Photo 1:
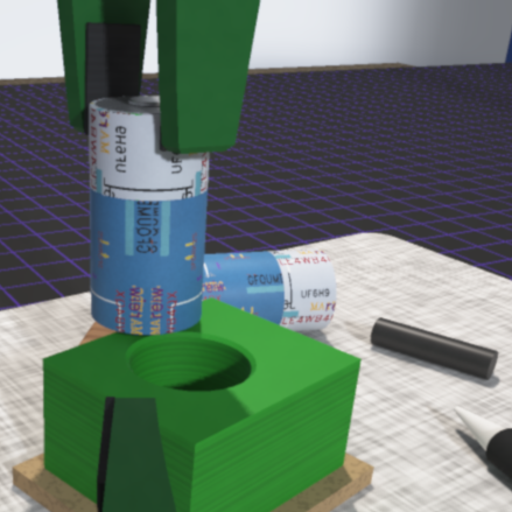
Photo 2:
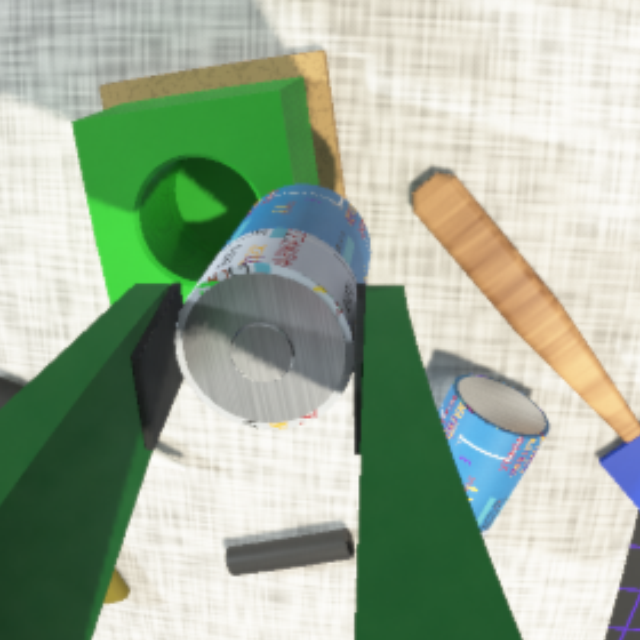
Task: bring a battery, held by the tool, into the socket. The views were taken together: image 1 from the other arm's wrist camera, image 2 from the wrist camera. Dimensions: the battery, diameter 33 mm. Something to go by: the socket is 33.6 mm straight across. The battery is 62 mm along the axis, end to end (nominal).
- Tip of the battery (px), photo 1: [146, 313]
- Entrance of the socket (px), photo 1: [190, 359]
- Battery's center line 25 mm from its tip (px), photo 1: [147, 233]
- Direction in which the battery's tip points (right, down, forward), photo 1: [-0.02, 0.91, 0.42]
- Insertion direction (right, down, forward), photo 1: [-0.04, 0.90, 0.44]
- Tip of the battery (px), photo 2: [304, 248]
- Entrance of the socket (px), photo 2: [198, 222]
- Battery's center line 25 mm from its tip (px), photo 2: [290, 282]
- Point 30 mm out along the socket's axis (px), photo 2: [160, 259]
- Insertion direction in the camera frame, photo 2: [0.08, -0.29, 0.95]
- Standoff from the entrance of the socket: 1.9 mm
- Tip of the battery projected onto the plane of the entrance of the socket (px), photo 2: [306, 246]
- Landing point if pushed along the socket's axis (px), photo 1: [145, 319]
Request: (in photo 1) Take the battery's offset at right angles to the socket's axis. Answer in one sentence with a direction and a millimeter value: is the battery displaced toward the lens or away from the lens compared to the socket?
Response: It is displaced 24.9 mm away from the lens.
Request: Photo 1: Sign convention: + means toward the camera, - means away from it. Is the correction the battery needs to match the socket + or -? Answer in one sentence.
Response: The correction is +.
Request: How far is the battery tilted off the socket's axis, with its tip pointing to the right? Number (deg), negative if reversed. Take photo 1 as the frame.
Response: 1
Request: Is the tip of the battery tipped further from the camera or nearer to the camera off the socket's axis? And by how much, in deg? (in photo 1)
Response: 2° nearer
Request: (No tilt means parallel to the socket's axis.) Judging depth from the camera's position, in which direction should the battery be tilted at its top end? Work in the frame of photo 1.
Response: Toward the camera's position
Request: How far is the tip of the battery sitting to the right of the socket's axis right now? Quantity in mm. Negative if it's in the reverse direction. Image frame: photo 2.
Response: 27.8
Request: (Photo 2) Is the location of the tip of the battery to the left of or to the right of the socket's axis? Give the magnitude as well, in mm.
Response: 27.8 mm right
